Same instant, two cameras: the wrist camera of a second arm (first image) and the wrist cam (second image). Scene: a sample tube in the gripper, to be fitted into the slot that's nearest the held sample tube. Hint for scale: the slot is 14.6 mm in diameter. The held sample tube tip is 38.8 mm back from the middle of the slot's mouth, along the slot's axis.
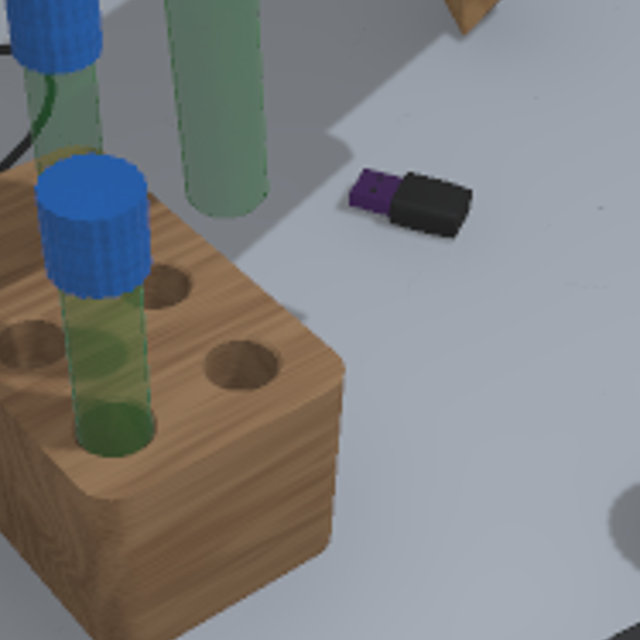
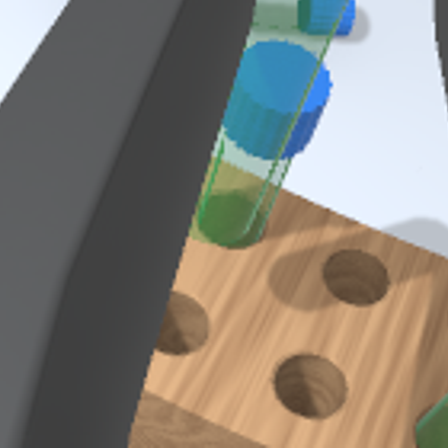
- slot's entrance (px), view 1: (240, 362)
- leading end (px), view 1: (227, 194)
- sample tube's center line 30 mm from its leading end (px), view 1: (213, 26)
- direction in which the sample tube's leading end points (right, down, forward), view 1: [0.06, 0.56, 0.83]
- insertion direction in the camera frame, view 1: [-0.01, 0.59, 0.81]
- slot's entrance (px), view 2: (173, 320)
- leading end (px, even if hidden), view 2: (209, 213)
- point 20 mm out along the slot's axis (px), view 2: (187, 277)
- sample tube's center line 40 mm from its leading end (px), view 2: (269, 57)
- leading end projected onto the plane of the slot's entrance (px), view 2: (178, 307)
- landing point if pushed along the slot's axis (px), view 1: (228, 370)

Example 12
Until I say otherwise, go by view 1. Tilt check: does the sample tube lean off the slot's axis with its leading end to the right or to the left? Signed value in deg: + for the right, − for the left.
4

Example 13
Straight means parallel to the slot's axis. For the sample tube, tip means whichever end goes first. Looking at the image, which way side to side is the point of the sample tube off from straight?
Right

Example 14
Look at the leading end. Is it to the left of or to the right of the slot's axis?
left

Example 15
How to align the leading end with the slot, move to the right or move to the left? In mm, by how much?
right, 2.3 mm

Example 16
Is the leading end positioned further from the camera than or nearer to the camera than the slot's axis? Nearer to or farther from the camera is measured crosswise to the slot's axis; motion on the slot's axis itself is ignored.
nearer
